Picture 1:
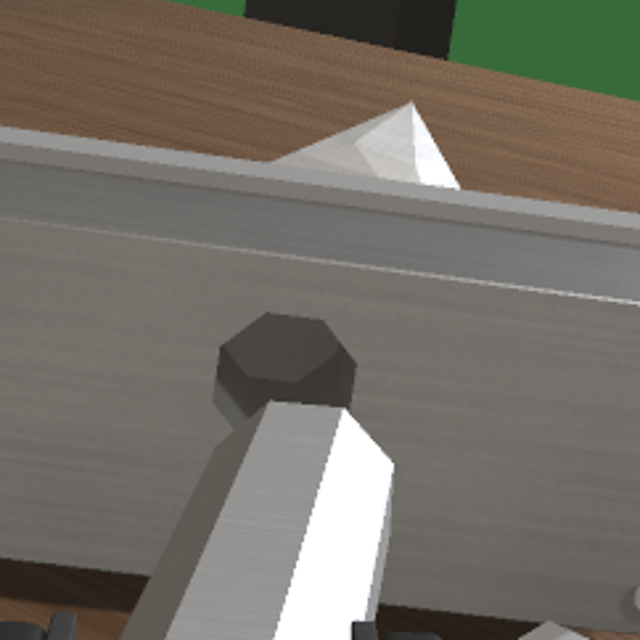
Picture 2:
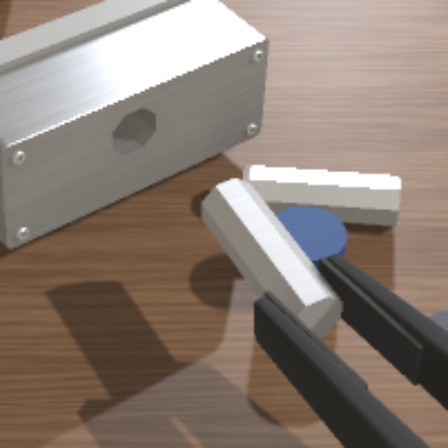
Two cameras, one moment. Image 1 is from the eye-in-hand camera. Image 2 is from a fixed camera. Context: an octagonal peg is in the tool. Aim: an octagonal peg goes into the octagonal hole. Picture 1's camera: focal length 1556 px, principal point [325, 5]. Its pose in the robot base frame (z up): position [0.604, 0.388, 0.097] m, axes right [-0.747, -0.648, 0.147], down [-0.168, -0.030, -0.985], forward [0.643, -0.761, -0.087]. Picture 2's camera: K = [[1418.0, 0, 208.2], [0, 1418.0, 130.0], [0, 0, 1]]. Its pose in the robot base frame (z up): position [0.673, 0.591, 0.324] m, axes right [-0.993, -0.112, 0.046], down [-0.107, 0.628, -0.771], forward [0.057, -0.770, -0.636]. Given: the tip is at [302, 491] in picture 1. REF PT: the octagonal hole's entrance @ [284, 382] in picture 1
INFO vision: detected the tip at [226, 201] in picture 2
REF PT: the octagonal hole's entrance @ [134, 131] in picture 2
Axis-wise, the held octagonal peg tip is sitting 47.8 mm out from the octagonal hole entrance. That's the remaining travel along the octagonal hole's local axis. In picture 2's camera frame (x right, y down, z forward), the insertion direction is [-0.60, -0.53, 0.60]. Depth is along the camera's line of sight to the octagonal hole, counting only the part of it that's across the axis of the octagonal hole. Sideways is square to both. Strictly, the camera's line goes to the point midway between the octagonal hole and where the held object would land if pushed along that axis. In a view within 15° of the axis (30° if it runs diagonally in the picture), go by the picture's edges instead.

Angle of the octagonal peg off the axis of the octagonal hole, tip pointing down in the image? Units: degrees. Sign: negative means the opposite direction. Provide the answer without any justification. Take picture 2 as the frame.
-9
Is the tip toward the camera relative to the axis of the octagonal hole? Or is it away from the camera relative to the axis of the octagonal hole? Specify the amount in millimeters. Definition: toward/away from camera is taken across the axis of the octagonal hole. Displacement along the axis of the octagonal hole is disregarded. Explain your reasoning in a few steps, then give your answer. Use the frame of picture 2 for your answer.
Picture 2: tip at [226, 201], octagonal hole at [134, 131]
Picture 1: tip at [302, 491], octagonal hole at [284, 382]
Let g be the gap along the axis, d the offset away from picture 2's camera, and s the offset downward in picture 2
s ≈ -3.4 mm
In picture 2 it looks 33.9 mm out along the axis: 0.78 g + 0.63 d = 33.9
In picture 1 it looks 9.8 mm out along the axis: 0.33 g + 0.87 d + 0.38 s = 9.8
Solving: g = 47.8 mm, d = -5.4 mm
=> 5.4 mm toward
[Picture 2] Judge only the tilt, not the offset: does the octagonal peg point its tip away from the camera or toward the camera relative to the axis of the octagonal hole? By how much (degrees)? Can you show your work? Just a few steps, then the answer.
If it were straight, the octagonal peg would be seen about 56° from end-on
It's seen about 52° from end-on
Its rear end leans 56 - 52 = 4° toward the camera, so its tip points away from the camera
=> 4° away
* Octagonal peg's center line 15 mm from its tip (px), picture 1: [277, 565]
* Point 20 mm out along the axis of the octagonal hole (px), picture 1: [288, 444]
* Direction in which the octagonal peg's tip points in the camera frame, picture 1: [0.12, -0.10, 0.99]
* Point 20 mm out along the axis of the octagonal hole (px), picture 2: [171, 165]
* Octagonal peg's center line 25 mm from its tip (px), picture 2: [267, 256]
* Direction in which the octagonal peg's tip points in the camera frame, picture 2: [-0.47, -0.60, 0.65]
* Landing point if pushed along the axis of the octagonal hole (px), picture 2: [133, 116]
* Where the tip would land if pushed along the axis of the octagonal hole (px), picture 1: [289, 332]
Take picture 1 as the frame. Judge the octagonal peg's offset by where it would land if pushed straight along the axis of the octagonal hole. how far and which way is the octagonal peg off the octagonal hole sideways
1.0 mm right
